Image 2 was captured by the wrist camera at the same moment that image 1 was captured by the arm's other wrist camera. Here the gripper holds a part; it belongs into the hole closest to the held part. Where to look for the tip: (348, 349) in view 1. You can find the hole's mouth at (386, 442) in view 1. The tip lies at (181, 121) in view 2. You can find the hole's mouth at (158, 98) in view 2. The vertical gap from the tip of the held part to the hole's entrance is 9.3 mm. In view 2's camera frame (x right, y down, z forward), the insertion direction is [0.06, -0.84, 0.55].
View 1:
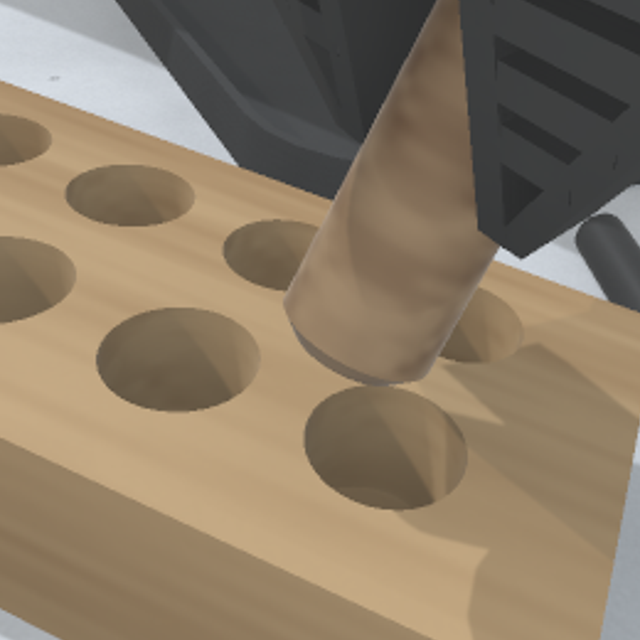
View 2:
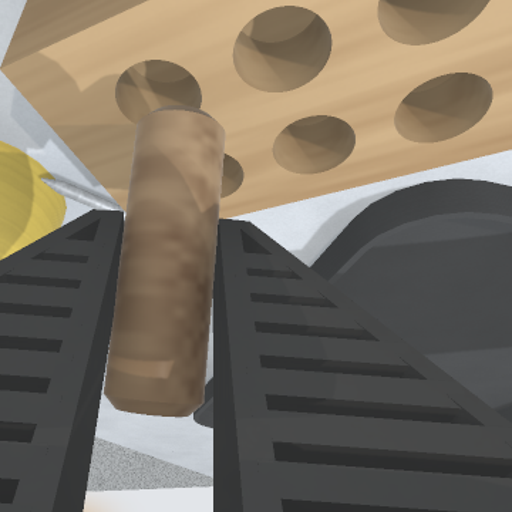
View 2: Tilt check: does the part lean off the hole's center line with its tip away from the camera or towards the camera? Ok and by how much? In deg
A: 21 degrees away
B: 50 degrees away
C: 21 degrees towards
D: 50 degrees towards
C

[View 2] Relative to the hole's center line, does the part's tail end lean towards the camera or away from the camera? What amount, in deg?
away, 21 degrees

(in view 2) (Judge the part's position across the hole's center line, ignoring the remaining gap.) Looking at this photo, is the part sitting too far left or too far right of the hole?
It's sitting too far right.

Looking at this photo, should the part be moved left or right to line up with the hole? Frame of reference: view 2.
It should be moved left.

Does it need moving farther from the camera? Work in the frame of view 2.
Yes.

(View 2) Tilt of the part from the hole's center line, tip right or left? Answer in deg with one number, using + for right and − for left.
1
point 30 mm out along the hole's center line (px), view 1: (452, 172)
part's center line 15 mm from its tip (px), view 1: (423, 211)
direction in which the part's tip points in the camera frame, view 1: [-0.47, 0.86, 0.20]
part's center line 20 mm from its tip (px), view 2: (170, 235)
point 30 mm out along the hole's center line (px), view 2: (143, 228)
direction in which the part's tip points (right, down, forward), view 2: [0.10, -0.97, 0.22]
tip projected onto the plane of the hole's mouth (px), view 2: (184, 86)
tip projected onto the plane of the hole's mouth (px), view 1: (333, 423)

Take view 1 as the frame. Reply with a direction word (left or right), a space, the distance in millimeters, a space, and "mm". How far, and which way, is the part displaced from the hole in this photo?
left 5 mm

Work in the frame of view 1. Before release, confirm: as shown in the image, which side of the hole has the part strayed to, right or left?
Left

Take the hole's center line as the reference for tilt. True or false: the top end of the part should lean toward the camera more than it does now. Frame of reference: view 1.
True

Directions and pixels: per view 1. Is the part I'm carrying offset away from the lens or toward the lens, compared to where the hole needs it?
It's offset away from the lens.
